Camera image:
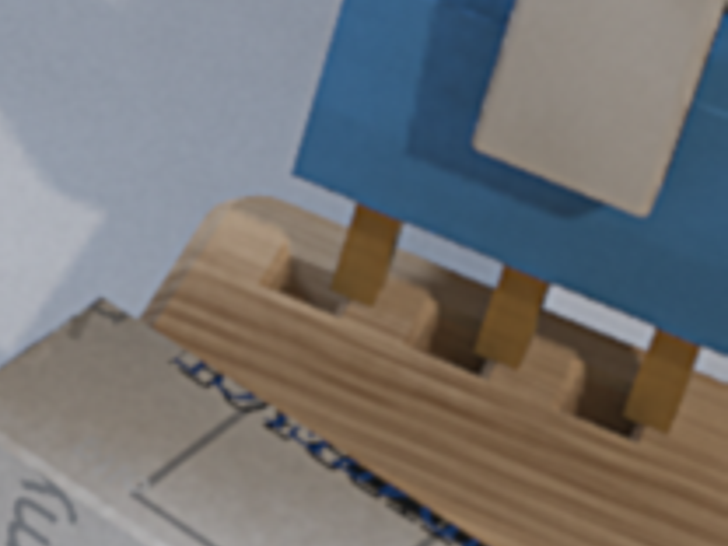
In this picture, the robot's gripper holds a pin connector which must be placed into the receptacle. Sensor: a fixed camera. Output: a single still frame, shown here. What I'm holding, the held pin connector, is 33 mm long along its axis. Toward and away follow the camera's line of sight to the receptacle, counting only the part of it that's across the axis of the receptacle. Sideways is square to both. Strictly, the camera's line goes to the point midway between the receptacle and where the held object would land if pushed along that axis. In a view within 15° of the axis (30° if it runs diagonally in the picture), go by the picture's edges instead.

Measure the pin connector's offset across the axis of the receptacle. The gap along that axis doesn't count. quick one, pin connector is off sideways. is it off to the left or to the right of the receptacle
to the right
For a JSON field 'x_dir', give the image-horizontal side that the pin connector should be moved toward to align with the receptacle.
left
